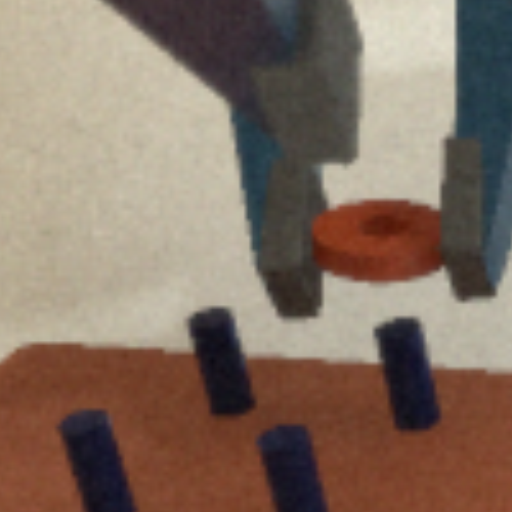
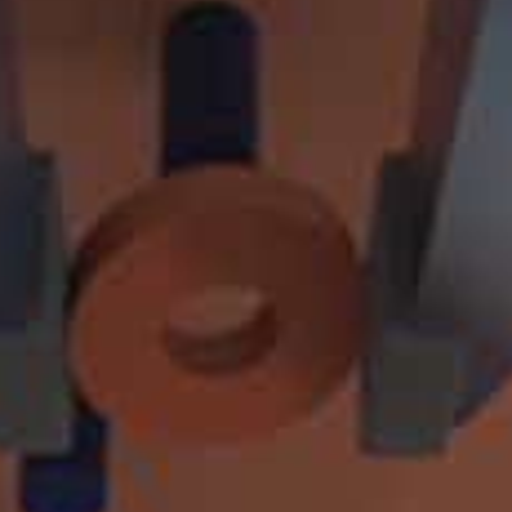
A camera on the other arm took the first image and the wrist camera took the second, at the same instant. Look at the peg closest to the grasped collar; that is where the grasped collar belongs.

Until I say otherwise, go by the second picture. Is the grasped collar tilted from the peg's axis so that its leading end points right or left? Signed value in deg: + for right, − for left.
-9

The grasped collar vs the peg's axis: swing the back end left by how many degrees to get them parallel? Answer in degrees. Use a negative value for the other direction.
9

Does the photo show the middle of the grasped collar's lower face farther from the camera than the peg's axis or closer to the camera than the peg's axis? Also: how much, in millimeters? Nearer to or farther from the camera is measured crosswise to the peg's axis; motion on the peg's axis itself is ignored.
0.1 mm farther
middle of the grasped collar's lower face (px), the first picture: x=383, y=254
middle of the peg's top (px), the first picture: x=397, y=327
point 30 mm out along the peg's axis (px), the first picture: x=353, y=126
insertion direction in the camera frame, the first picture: [0.13, 0.86, 0.50]
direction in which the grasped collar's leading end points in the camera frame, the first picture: [-0.03, 0.86, 0.51]
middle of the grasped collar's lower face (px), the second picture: x=210, y=288
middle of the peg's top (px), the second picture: x=208, y=177
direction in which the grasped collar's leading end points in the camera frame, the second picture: [-0.16, -0.79, 0.60]
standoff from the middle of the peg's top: 11.2 mm
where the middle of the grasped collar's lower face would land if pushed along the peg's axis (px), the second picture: x=212, y=178
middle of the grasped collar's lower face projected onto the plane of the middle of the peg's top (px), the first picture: x=399, y=328

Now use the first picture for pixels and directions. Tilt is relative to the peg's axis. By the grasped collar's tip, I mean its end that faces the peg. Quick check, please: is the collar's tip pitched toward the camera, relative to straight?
No

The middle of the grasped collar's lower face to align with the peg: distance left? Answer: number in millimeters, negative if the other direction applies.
0.2

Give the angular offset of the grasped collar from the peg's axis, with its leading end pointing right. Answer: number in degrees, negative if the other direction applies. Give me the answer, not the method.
-9

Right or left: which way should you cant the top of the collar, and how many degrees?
Left, 9 degrees
